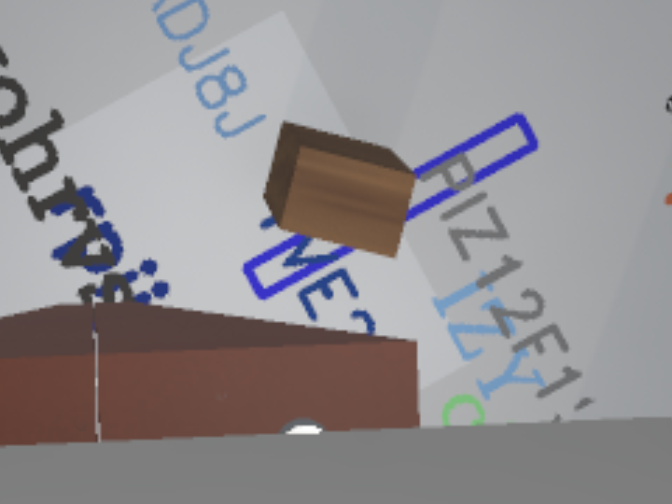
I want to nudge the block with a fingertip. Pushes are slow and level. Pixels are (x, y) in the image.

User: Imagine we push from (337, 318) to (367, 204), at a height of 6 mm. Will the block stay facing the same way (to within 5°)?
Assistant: No

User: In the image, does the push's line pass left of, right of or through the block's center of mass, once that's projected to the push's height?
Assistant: Right of it
